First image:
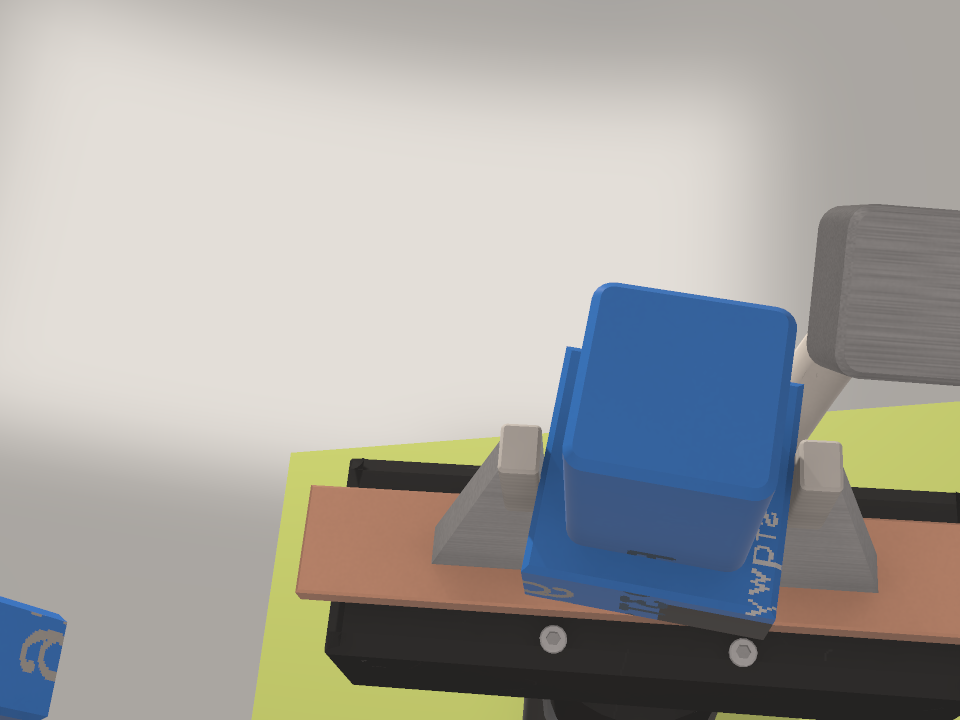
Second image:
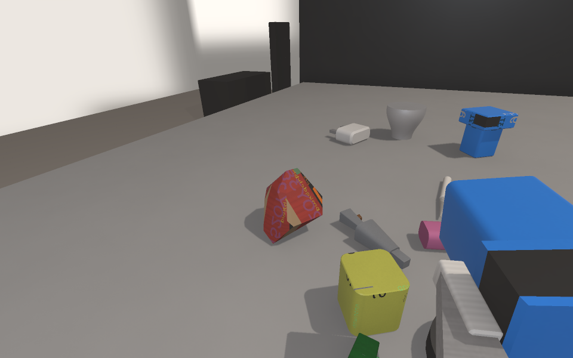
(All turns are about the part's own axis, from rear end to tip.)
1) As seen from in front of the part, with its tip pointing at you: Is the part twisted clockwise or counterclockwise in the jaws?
Clockwise

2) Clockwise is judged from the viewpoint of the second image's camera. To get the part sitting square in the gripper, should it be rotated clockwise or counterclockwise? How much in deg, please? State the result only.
Clockwise, 7°

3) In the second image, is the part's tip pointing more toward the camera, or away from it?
Away

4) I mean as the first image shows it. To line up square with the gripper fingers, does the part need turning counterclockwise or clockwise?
Counterclockwise
